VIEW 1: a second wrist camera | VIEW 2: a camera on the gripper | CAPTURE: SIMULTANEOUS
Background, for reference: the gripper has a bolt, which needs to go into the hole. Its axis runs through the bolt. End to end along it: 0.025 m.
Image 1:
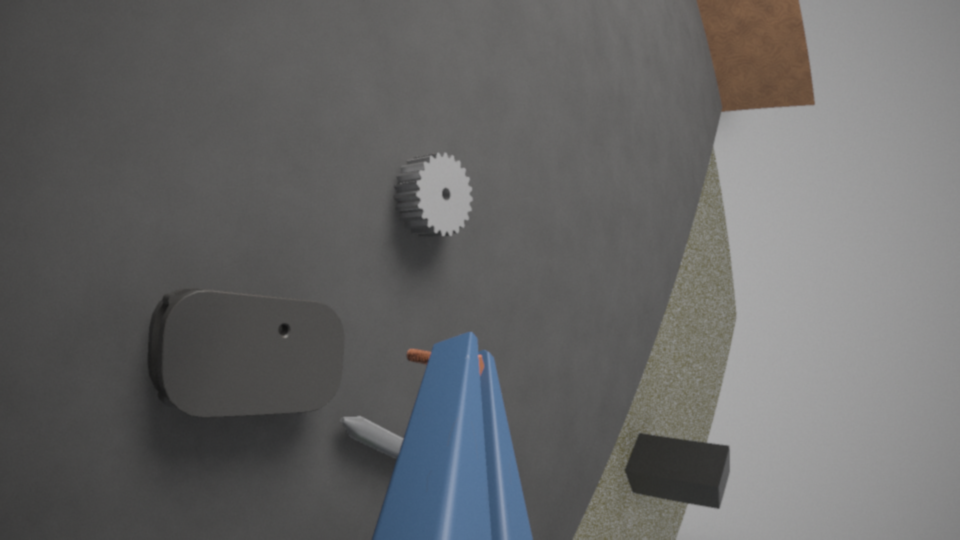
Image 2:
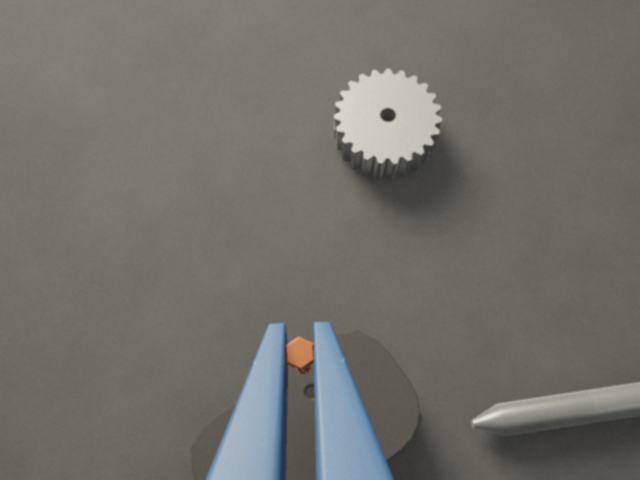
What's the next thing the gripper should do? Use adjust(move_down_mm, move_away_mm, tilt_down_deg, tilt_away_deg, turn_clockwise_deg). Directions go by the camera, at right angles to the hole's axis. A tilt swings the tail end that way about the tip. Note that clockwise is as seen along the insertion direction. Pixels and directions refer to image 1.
adjust(0.3, 0.0, 0, 0, 0)
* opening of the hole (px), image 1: [284, 330]
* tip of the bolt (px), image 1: [410, 355]
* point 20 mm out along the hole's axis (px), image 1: [309, 335]
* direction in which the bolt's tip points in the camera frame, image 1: [-0.79, -0.02, 0.61]
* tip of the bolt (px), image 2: [303, 367]
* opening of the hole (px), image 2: [311, 391]
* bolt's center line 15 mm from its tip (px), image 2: [301, 359]
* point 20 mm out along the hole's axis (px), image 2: [310, 387]
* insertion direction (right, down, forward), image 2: [0.01, 0.32, 0.95]
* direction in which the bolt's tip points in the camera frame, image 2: [0.01, 0.32, 0.95]
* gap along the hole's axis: 76 mm
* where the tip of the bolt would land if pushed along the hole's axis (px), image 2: [311, 391]
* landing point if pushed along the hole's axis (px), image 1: [284, 329]
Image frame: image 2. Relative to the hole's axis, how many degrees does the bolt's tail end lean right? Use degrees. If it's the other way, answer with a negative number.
0
